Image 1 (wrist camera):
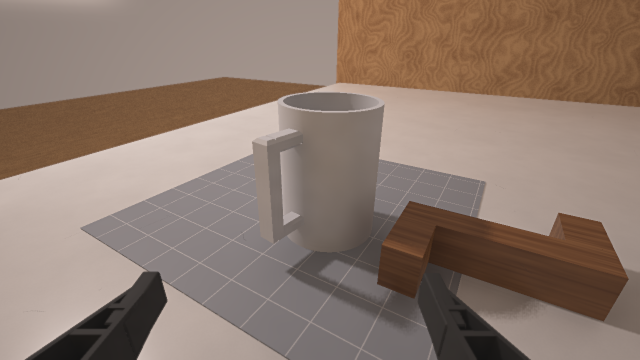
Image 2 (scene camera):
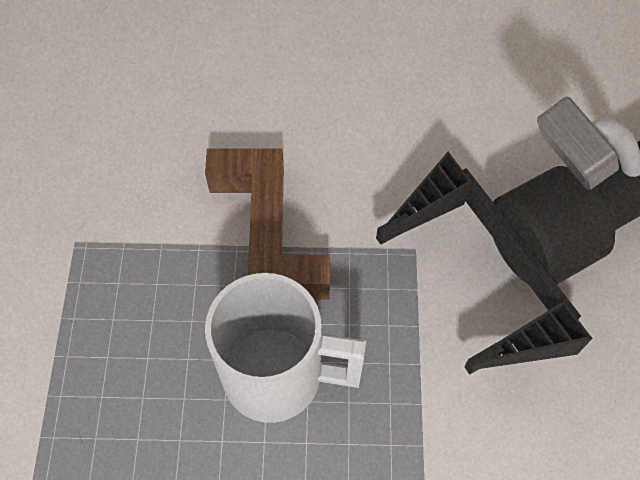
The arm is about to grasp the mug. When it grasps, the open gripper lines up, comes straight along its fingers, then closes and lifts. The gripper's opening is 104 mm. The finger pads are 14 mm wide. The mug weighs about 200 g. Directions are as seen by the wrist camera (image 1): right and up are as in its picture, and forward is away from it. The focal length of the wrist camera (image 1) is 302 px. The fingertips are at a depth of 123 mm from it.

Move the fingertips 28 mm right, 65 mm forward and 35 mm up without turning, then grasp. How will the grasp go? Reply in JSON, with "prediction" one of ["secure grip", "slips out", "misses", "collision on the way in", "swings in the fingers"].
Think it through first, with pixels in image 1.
Open fingertips: (263, 193) and (430, 194)
Their height above the table: 47 mm
Way in: a finger hits the mug at (258, 189).
Answer: {"prediction": "collision on the way in"}
